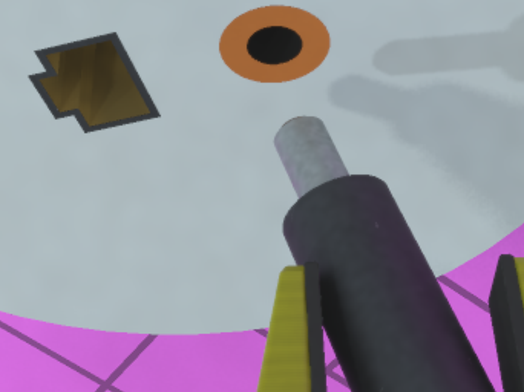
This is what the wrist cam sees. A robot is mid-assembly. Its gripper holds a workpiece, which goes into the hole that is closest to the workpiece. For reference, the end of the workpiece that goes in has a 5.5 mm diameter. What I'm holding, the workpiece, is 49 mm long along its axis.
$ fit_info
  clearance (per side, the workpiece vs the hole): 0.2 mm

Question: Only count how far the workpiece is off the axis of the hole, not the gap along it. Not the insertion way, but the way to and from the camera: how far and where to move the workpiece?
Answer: 3.7 mm closer to the camera
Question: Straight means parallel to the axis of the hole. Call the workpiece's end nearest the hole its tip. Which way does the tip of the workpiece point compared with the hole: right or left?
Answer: Left
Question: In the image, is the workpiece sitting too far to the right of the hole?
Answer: Yes
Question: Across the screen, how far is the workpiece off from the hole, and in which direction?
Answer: 1.6 mm to the right
